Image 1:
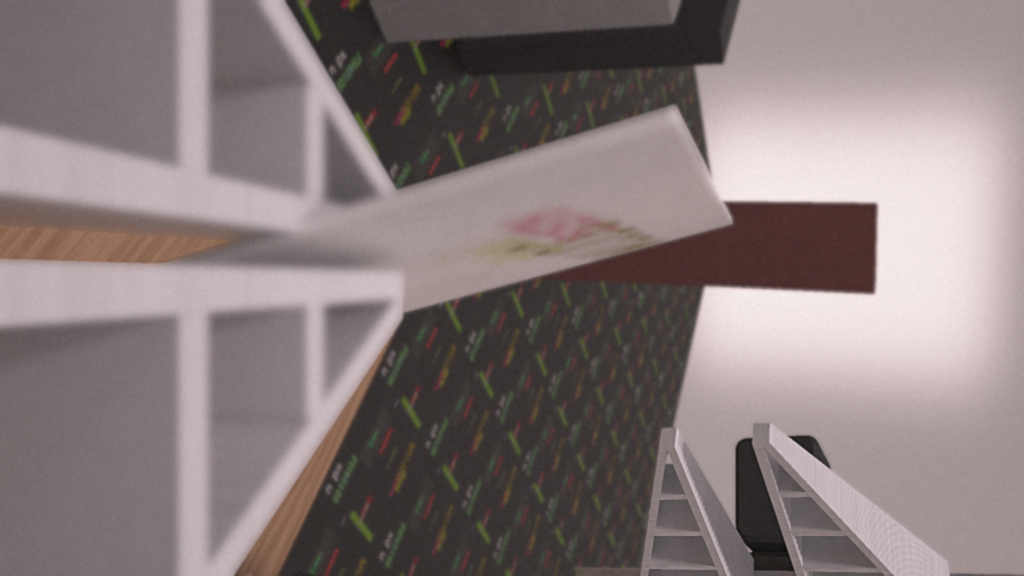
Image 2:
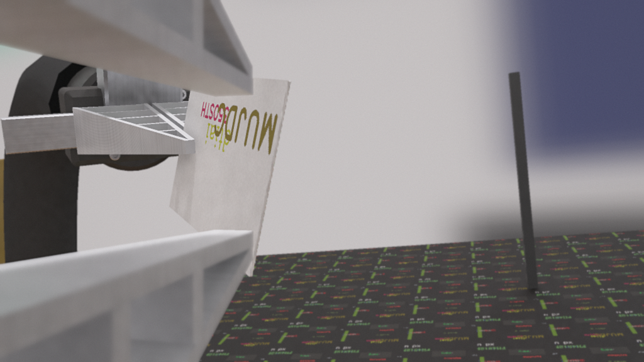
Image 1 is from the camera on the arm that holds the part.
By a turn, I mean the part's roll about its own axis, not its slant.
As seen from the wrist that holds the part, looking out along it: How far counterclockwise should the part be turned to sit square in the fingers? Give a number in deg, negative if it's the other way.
-14.6
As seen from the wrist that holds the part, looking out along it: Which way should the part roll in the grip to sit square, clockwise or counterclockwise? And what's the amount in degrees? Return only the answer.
Clockwise, 14.6°
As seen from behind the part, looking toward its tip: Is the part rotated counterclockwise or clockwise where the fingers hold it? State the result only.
Counterclockwise
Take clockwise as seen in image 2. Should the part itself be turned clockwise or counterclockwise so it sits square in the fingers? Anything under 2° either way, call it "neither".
Counterclockwise
